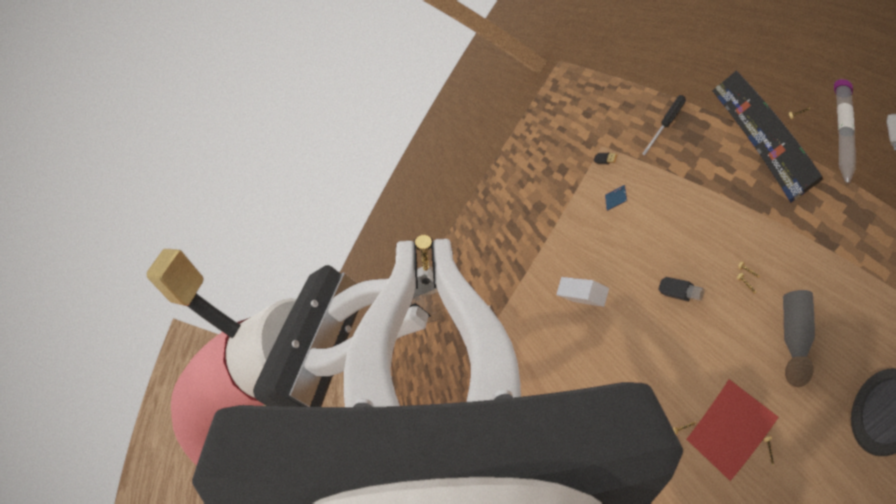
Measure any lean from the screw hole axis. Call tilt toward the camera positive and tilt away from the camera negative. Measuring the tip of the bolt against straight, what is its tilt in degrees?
-12°
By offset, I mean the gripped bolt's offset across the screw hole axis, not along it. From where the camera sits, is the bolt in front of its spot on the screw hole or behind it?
behind
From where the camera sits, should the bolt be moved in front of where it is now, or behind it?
in front
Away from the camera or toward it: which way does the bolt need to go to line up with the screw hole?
toward
